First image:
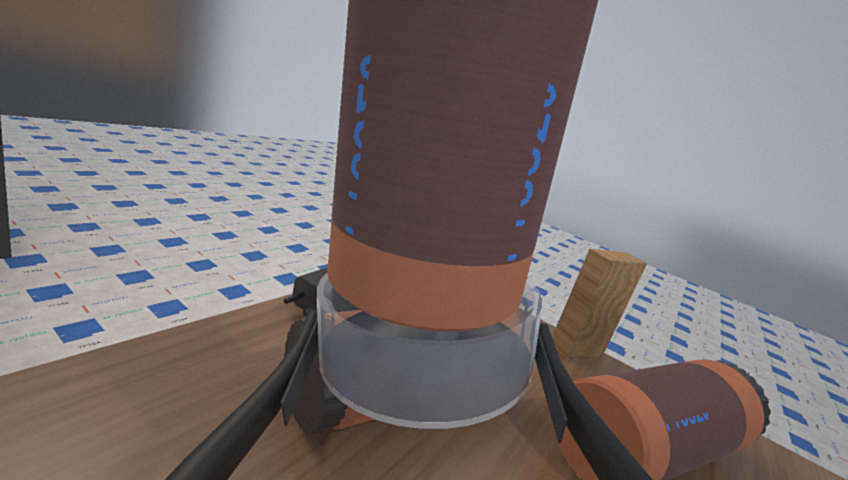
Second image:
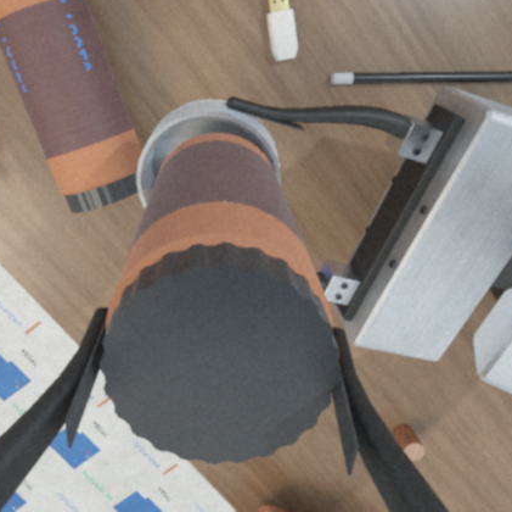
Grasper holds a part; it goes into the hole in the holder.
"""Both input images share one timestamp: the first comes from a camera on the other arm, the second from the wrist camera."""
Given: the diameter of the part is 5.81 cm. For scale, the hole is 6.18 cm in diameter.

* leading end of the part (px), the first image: (424, 282)
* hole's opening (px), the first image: (429, 285)
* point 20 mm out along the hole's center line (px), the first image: (432, 225)
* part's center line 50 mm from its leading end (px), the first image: (452, 112)
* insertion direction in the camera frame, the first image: [-0.04, 0.95, 0.31]
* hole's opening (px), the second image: (208, 183)
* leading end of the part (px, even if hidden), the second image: (216, 192)
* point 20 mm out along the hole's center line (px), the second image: (205, 200)
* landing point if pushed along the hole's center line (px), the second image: (216, 189)
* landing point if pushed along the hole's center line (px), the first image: (423, 292)
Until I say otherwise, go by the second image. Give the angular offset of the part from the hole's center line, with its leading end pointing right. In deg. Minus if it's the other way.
-2
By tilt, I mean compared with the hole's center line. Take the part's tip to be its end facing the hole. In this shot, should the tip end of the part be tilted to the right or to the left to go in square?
It should be tilted to the right.
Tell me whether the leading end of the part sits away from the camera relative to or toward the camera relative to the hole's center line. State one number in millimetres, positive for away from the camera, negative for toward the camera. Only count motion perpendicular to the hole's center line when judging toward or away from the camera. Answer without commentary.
2.4
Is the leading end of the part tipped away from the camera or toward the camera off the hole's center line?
away
